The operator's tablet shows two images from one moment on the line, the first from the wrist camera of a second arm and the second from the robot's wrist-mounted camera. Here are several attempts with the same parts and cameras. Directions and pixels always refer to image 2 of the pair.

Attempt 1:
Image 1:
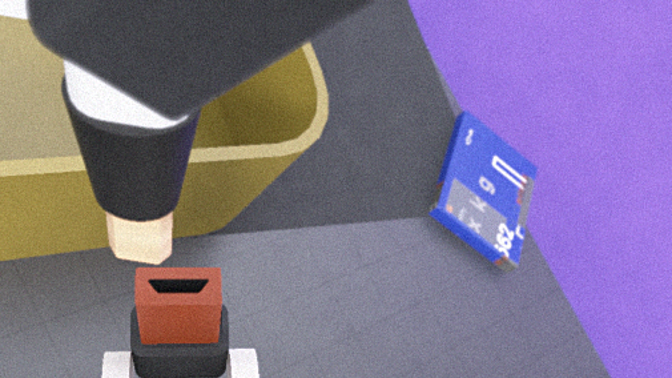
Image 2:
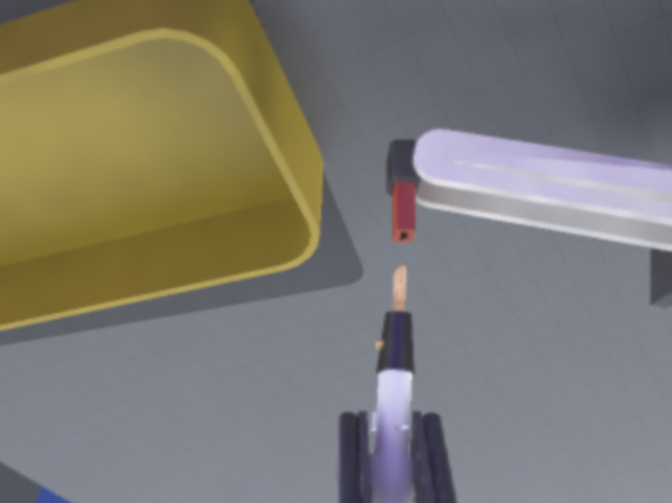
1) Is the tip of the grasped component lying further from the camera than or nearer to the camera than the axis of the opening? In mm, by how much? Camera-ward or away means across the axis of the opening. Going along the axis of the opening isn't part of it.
further, 4 mm
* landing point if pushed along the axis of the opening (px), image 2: (400, 240)
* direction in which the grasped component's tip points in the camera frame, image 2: [0.09, -0.91, 0.41]
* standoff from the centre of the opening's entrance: 7 mm

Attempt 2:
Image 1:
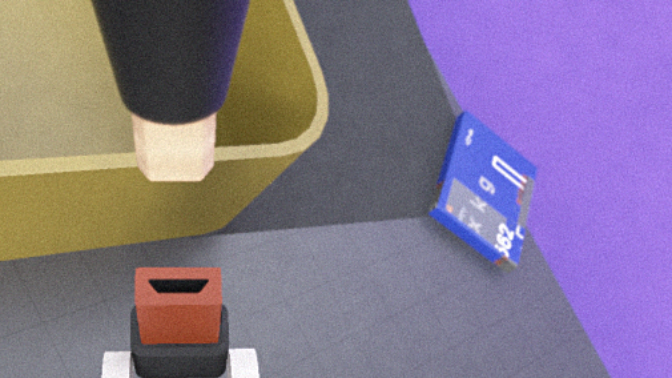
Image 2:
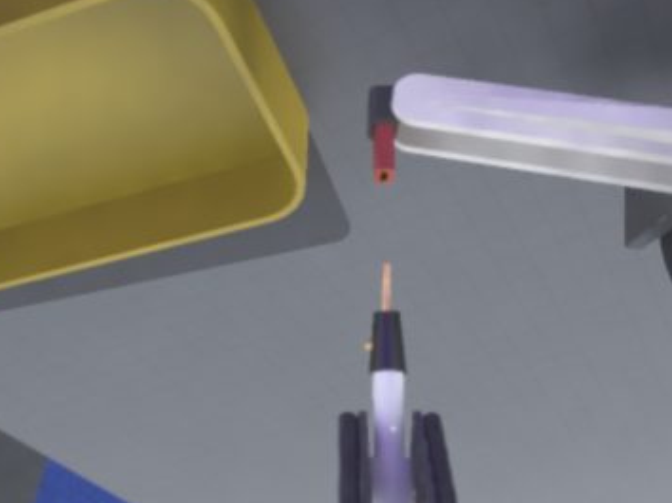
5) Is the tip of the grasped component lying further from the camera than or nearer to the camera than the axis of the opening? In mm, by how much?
0 mm
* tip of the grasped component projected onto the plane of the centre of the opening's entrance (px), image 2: (384, 176)
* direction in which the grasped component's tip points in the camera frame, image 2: [0.01, -0.93, 0.37]
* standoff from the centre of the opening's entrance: 24 mm
